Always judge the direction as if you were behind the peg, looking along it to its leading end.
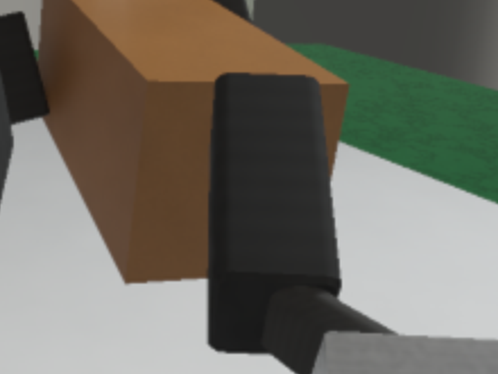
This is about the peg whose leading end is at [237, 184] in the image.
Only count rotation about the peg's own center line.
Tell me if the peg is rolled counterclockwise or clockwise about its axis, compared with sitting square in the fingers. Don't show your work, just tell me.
Counterclockwise
